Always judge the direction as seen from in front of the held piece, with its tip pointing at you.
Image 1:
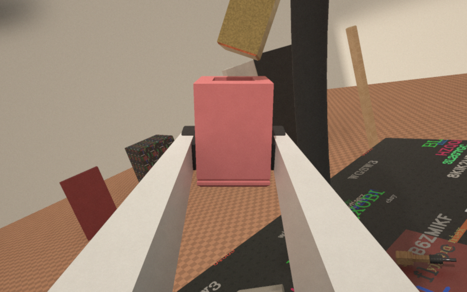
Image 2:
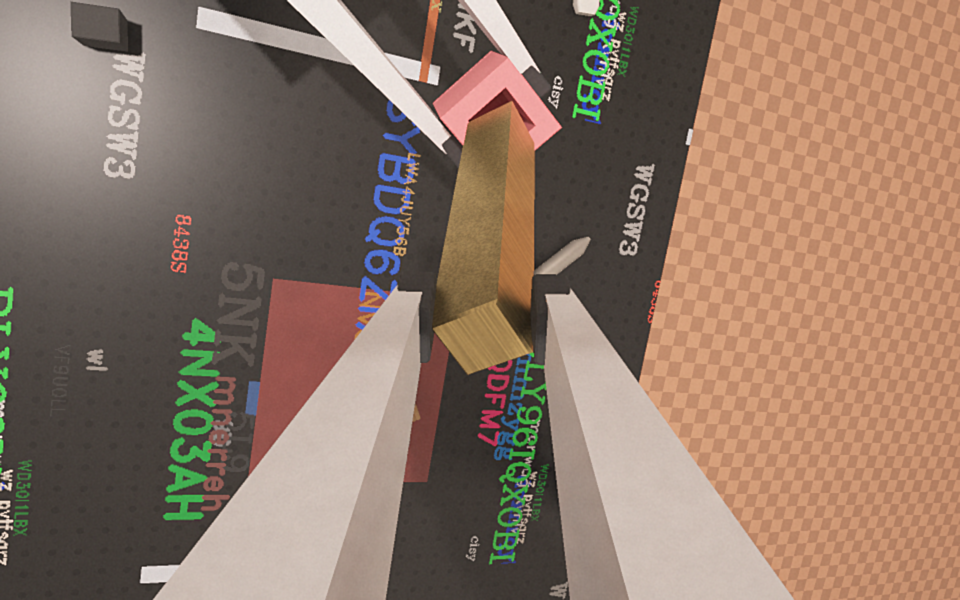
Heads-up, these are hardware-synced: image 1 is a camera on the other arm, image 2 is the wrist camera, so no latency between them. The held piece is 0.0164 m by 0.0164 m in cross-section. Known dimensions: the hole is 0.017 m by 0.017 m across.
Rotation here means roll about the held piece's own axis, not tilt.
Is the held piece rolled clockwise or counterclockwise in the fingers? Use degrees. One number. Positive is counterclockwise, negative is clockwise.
-30

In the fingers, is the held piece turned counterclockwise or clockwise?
clockwise
